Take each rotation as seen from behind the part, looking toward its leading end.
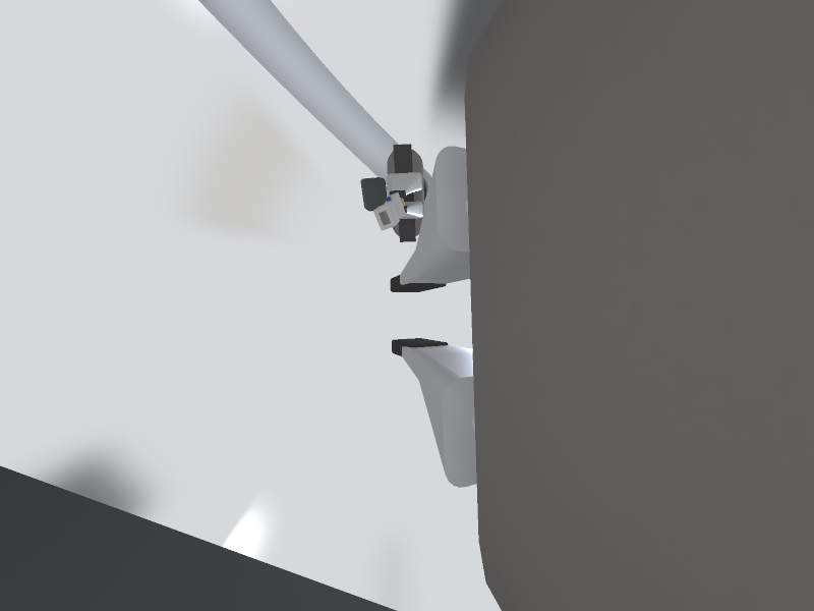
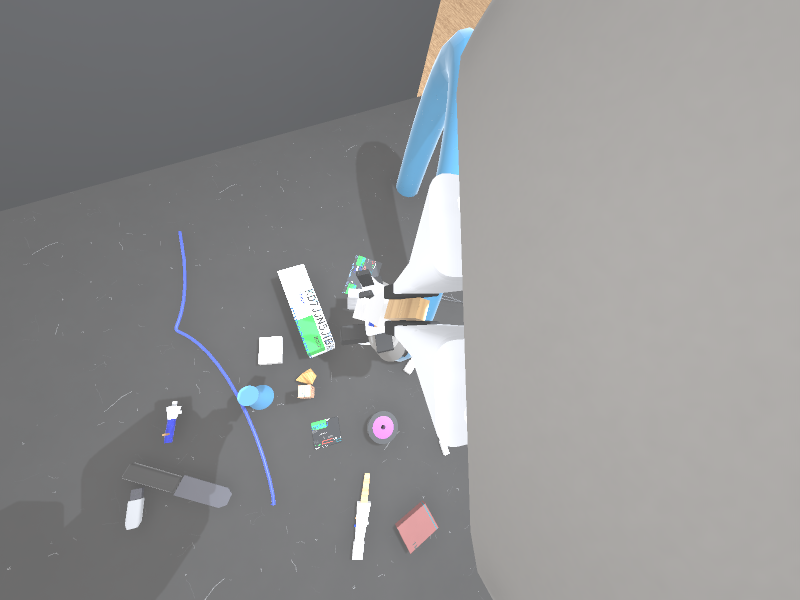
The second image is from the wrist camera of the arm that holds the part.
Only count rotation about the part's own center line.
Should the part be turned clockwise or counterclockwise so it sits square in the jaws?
Counterclockwise
